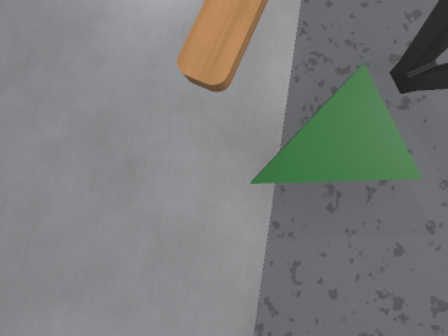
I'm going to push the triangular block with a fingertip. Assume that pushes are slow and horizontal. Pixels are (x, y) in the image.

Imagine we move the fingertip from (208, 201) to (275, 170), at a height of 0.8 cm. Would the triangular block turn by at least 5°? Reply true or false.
false
